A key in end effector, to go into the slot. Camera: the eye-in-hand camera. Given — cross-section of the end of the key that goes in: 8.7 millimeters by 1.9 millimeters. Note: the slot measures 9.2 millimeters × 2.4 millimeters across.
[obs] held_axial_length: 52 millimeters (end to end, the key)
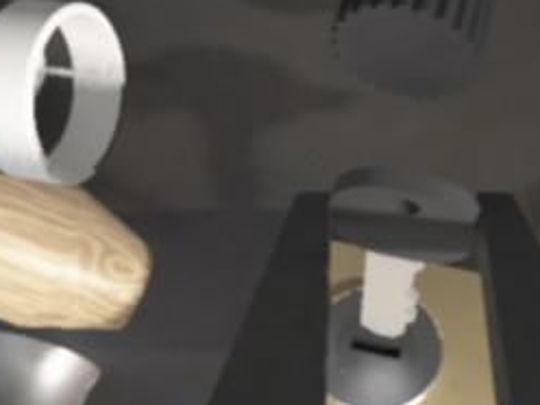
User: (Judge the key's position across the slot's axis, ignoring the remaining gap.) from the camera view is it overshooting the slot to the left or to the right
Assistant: to the right

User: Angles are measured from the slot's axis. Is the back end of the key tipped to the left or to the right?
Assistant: right

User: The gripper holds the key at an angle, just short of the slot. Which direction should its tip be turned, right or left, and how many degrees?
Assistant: Right, 2 degrees

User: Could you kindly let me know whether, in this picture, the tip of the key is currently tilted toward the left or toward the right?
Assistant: The tip is tilted toward the left.

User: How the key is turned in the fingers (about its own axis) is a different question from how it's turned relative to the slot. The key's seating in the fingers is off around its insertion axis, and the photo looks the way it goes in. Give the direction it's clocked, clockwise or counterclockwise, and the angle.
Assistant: clockwise, 12°

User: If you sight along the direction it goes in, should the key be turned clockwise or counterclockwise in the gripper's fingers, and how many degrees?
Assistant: Counterclockwise, 12 degrees

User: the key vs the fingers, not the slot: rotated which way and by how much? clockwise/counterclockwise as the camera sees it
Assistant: clockwise, 12°
